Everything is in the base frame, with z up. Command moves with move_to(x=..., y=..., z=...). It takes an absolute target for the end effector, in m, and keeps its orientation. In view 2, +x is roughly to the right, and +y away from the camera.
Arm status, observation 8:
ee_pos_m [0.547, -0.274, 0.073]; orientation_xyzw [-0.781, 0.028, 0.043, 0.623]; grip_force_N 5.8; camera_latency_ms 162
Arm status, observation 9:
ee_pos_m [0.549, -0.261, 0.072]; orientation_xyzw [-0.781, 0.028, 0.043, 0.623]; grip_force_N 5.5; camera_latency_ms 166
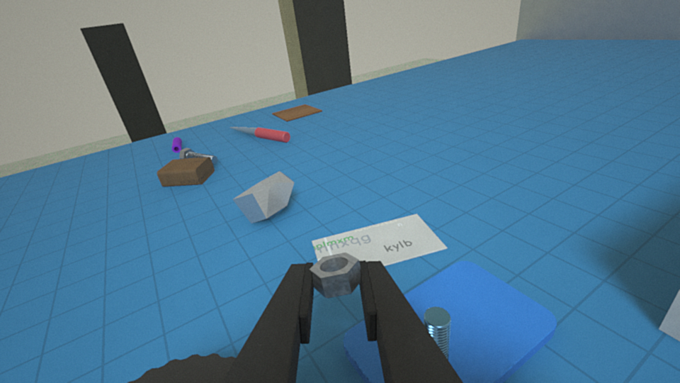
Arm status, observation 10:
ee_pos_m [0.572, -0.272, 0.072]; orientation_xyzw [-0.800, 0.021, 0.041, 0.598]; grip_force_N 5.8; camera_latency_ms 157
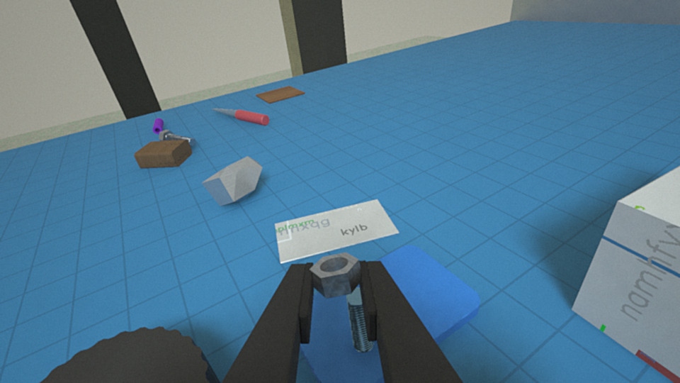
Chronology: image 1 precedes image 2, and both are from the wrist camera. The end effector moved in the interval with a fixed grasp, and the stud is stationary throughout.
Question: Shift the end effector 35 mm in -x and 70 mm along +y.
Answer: move_to(x=0.537, y=-0.202, z=0.072)
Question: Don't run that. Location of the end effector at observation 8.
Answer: [0.547, -0.274, 0.073]
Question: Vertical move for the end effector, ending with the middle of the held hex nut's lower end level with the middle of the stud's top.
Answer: move_to(x=0.572, y=-0.272, z=0.059)
